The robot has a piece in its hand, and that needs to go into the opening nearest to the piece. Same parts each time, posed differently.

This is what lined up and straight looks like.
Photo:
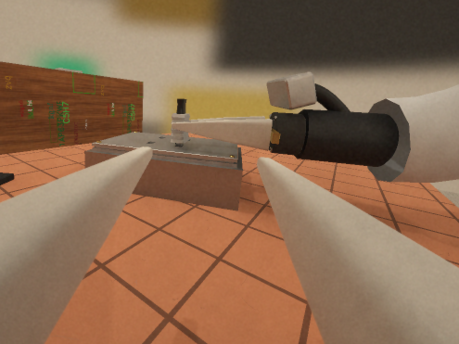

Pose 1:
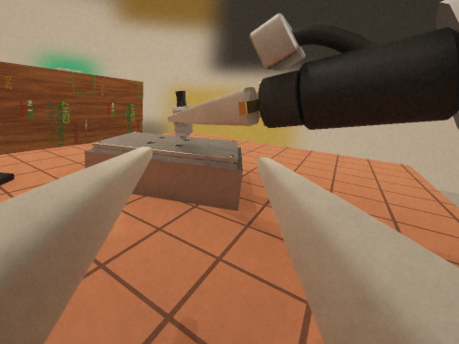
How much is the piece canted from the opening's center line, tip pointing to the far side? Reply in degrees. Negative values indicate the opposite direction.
2

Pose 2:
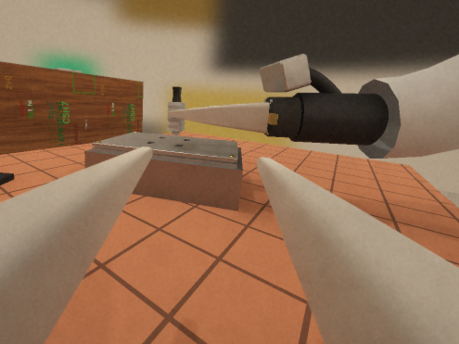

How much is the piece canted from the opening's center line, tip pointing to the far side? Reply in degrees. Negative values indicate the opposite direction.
0
